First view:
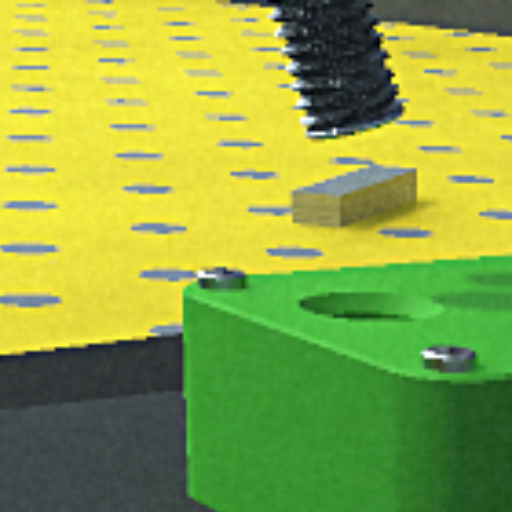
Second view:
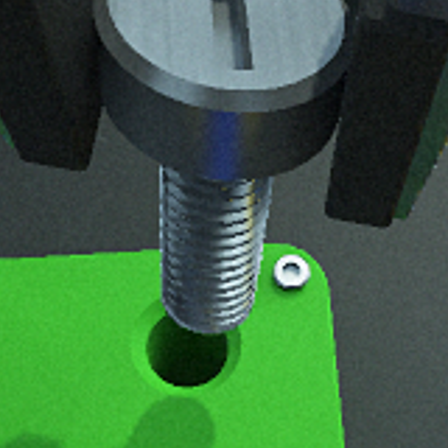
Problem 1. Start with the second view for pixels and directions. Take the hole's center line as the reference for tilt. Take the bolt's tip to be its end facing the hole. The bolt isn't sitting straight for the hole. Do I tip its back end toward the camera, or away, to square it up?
Toward

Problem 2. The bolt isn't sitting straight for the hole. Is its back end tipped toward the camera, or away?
Away

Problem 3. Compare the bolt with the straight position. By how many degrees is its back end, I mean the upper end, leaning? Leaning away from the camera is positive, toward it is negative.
+13°

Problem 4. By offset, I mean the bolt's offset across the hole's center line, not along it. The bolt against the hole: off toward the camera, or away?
toward the camera

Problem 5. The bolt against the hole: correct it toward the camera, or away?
away

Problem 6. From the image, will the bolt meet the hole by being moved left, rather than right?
Yes

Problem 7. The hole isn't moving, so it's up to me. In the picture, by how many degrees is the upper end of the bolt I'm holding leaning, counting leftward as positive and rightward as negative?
-10°

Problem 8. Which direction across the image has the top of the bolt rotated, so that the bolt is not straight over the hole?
Right

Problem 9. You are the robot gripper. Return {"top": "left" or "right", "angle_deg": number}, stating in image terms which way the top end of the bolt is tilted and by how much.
{"top": "right", "angle_deg": 10}
